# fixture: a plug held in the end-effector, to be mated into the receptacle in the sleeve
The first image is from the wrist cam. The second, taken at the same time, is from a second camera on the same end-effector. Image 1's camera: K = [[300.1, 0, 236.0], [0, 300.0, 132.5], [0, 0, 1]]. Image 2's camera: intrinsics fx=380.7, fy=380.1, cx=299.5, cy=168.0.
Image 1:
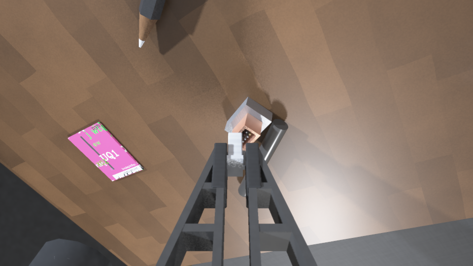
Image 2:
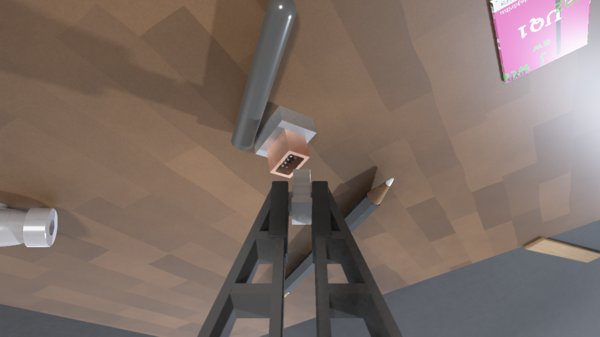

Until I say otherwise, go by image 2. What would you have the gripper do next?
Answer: Swing the plug's tail end 8 degrees to the right and 8 degrees further from the camera, pivoting on its tip. Roll it 33 degrees clockwise, as seen from its tail end. Move the plug 3 mm to the left and 3 mm nearer to the camera. Then guide it straight in.
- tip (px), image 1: (235,140)
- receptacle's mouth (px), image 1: (244,139)
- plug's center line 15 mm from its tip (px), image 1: (235,164)
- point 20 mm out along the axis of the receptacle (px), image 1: (238,166)
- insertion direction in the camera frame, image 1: [0.16, -0.60, 0.79]
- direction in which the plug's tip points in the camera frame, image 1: [0.00, -0.70, 0.72]
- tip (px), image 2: (301,178)
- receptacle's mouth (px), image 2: (289,165)
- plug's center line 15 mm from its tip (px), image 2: (301,209)
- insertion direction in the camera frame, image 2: [-0.16, -0.77, 0.62]
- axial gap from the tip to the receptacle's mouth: 5 mm
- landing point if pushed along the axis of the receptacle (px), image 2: (299,168)
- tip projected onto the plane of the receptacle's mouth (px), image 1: (236,133)
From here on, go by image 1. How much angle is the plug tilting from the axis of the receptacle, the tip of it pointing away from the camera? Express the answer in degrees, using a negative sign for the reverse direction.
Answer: -5
